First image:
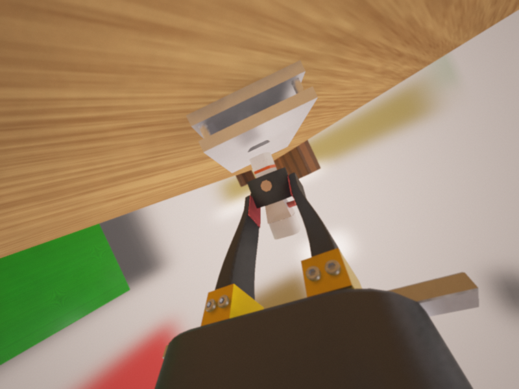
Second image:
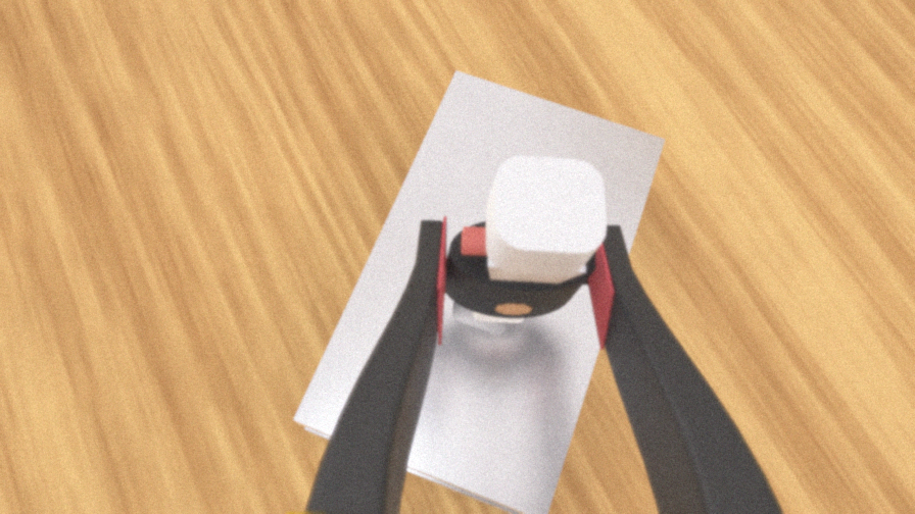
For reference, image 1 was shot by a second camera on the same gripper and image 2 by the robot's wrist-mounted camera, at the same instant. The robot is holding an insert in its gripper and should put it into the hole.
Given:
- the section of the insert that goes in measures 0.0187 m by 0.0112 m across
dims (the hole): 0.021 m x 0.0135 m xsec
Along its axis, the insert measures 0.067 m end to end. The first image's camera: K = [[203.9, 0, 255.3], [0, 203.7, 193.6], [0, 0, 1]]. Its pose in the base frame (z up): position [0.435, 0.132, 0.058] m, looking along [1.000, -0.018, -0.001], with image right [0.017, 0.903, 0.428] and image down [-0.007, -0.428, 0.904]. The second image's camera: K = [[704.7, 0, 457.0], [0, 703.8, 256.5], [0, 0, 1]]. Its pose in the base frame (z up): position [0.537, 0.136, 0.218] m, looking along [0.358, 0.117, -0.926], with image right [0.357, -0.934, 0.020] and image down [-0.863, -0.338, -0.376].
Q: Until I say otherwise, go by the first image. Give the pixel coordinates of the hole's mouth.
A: (258, 145)
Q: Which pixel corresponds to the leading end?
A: (258, 156)
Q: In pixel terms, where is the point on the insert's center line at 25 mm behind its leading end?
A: (269, 185)
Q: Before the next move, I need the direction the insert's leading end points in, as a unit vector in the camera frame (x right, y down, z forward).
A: [-0.35, -0.93, 0.00]
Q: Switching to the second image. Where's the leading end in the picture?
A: (498, 303)
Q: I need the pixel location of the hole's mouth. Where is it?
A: (484, 306)
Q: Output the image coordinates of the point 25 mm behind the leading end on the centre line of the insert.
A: (513, 274)
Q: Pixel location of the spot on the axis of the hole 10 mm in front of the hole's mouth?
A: (486, 295)
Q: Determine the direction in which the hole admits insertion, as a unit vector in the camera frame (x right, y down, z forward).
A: [-0.02, 0.38, 0.93]
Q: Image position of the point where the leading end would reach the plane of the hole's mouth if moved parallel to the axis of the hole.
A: (496, 311)
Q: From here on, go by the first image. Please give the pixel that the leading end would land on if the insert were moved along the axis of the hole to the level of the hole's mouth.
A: (254, 147)
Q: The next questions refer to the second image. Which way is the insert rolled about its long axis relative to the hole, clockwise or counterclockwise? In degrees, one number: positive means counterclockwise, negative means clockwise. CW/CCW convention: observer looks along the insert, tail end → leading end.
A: +19
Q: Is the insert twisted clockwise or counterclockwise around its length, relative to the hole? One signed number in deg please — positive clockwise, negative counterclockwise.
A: -19
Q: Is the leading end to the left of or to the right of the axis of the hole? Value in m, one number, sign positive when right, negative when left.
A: +0.004
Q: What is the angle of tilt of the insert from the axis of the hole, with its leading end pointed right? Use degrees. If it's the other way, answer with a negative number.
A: -5
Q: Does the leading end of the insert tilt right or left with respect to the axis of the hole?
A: Left
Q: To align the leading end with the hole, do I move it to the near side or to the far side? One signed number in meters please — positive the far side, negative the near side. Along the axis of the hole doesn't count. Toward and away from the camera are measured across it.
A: +0.001
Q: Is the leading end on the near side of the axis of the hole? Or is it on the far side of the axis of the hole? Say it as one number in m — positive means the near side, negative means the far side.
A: +0.001
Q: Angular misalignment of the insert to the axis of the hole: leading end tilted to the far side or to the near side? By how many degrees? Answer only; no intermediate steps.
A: 1° to the far side
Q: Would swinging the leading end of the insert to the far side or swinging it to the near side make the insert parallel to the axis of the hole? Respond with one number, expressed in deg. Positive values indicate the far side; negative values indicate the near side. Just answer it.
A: -1
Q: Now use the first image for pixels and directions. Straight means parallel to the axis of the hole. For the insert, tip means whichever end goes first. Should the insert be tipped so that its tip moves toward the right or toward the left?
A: Its tip should move toward the left.
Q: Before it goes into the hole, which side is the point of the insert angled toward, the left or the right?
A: It's angled toward the right.
